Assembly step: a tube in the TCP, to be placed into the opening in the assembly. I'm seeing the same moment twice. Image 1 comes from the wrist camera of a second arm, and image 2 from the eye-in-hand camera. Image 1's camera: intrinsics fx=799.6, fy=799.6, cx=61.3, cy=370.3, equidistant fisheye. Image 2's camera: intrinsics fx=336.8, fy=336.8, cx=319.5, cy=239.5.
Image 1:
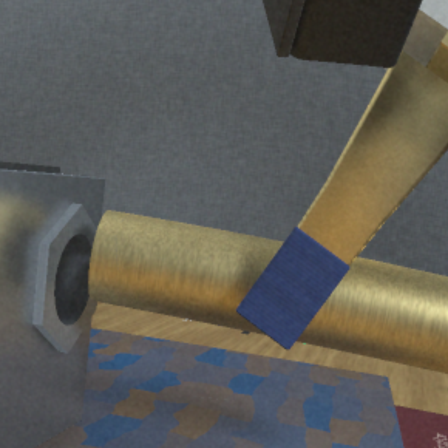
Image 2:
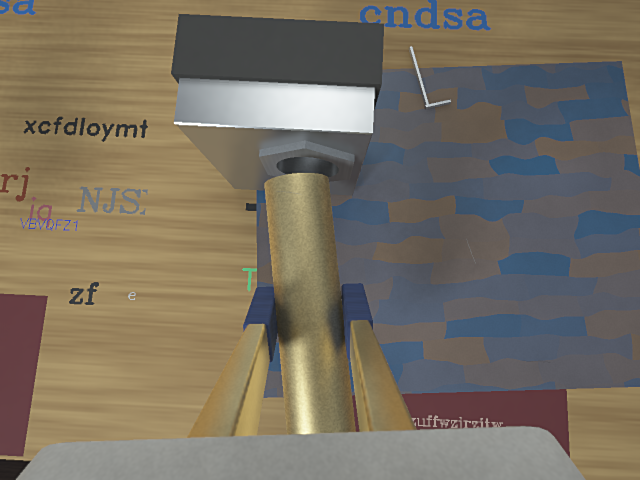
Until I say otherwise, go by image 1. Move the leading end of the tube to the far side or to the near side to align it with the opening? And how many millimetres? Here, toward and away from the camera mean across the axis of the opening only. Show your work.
Image 1: tip at [101, 255], opening at [74, 279]
Image 2: tip at [296, 182], opening at [307, 168]
Let g be the gap along the axis, d the offset away from image 1's camera, and s the offset downward in image 1
s ≈ -9.0 mm
In image 1 it looks 7.2 mm out along the axis: 0.92 g + 0.4 d + 0.01 s = 7.2
In image 2 it looks -4.6 mm across the axis (right is positive): 1.0 d - 0.06 s = -4.6
Solving: g = 10.2 mm, d = -5.1 mm
Answer: 5.1 mm to the far side

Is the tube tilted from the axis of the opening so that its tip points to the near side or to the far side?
Near side

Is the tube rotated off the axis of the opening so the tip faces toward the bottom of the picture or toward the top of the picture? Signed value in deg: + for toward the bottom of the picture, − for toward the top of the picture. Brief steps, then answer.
Tip at [101, 255]
50 mm back along its center line: [256, 284]
If it were straight, that would be at [255, 278]
The difference has a component of 5.6 px toward the bottom of the picture
At about 3.29 px/mm, that's 5.6 / 3.29 = 1.7 mm
Its rear end leans asin(1.7 / 50) = 2° that way, so its tip points toward the top of the picture
Answer: -2
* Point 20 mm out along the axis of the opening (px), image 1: [131, 288]
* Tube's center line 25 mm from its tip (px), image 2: [302, 236]
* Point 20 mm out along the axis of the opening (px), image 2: [304, 208]
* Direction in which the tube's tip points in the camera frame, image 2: [-0.10, -0.99, 0.08]
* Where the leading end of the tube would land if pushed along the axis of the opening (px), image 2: [298, 161]
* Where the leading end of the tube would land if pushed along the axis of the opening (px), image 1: [72, 251]
